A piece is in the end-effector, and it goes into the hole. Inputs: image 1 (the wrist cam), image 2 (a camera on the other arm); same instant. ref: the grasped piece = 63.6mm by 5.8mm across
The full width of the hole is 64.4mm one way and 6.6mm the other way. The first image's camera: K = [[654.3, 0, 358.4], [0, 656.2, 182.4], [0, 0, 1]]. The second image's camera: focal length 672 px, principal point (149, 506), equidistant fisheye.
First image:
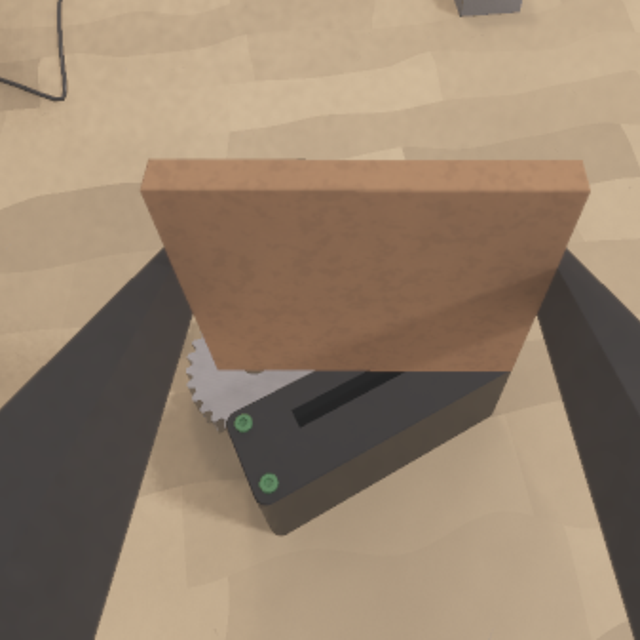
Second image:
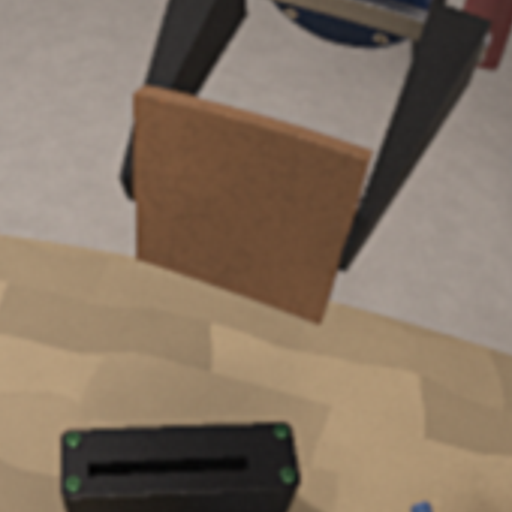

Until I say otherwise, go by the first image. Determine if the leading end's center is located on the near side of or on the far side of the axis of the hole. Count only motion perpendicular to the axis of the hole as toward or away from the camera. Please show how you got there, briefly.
The first image: leading end at (364, 358), hole at (381, 373)
The second image: leading end at (229, 285), hole at (168, 466)
Let g be the gap along the axis, d the offset away from the first image's camera, and s the offset to the right in the first image
s ≈ -4.7 mm
In the first image it looks 3.0 mm out along the axis: 0.38 g + 0.92 d + 0.02 s = 3.0
In the second image it looks 59.2 mm out along the axis: 0.49 g - 0.79 d + 0.36 s = 59.2
Solving: g = 77.8 mm, d = -28.8 mm
So: Near side
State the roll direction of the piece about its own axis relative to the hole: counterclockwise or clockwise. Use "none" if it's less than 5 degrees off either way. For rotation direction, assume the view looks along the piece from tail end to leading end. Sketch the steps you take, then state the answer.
Across its leading end, its midline runs from (219, 357) to (509, 359)
Matched to the hole, that would run from (228, 428) to (484, 297)
So it's rolled about 29° clockwise
So: Clockwise
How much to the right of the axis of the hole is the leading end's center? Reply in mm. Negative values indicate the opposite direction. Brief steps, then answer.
Leading end at (364, 358), hole at (381, 373)
Gap along the axis ≈ 78.1 mm
Pushed straight in, it lands at (364, 462)
Its miss has a component of 14.4 px left
Scale that way ≈ 3.07 px/mm
Offset = 14.4 / 3.07 = 4.7 mm
So: -4.7
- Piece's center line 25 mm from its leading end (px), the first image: (364, 303)
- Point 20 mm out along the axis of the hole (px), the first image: (382, 348)
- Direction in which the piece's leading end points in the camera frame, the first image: [0.01, 0.62, 0.78]
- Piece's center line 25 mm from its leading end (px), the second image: (236, 226)
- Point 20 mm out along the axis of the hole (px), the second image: (169, 440)
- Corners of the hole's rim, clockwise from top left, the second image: (87, 462), (247, 456), (249, 470), (87, 477)
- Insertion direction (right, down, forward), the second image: [0.00, 0.43, 0.90]
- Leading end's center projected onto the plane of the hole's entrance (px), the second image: (210, 417)
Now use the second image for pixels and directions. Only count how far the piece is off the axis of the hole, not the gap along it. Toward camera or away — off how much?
25.2 mm away from the camera.
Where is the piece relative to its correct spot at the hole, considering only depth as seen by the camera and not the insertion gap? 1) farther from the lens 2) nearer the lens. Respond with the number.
1
